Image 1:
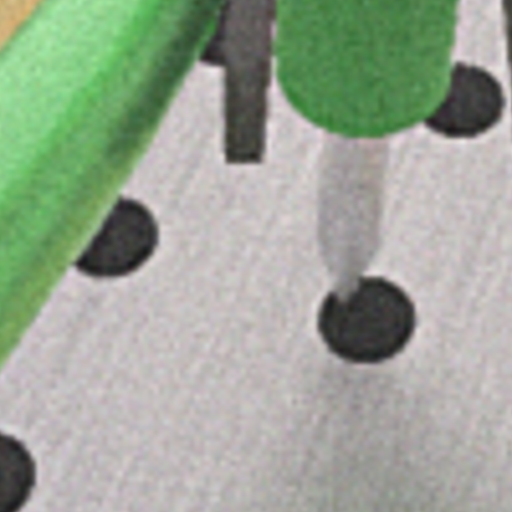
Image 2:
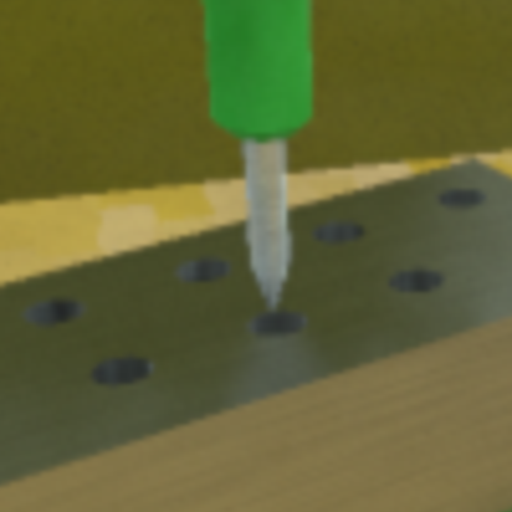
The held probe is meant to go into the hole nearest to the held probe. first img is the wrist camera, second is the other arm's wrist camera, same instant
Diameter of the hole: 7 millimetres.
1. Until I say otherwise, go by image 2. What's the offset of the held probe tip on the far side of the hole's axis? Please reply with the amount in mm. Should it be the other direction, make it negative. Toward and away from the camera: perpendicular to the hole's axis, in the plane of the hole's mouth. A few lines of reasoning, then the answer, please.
Image 2: tip at (272, 309), hole at (277, 323)
Image 1: tip at (343, 297), hole at (366, 319)
Let g be the gap along the axis, d the offset away from image 2's camera, and s the offset to the right in image 2
s ≈ -0.4 mm
In image 2 it looks 1.7 mm out along the axis: 0.9 g + 0.44 d = 1.7
In image 1 it looks -1.6 mm across the axis (right is positive): -0.68 d + 0.73 s = -1.6
Solving: g = 0.9 mm, d = 1.9 mm
Answer: +1.9
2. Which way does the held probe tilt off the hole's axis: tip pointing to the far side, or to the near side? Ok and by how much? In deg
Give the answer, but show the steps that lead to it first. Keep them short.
If it were straight, the held probe would be seen about 65° from end-on
It's seen about 62° from end-on
Its top leans 65 - 62 = 3° to the near side, so its tip points to the far side
Answer: far side, 3 deg
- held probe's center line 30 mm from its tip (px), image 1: (366, 19)
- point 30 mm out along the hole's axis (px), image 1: (361, 44)
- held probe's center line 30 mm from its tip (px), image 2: (260, 77)
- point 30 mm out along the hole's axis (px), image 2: (251, 87)
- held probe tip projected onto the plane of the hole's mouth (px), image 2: (273, 316)
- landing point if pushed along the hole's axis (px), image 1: (343, 305)
